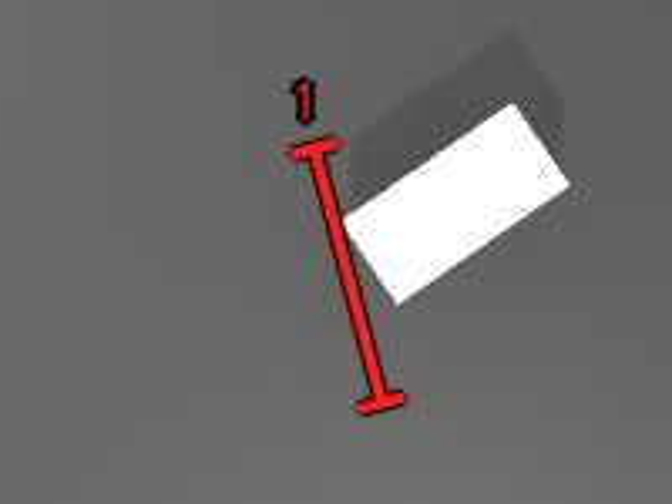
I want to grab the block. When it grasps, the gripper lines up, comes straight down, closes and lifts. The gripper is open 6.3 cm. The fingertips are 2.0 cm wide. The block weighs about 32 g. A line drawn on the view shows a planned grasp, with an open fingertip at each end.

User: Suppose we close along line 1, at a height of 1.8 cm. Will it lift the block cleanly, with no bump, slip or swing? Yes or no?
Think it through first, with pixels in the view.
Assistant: Open fingertips: [314, 148] and [381, 402]
Way in: clear.
The fingers overlap it by 1.4 cm from their tips.
They meet a corner or a slope.
That's too steep for friction to hold.
Answer: No
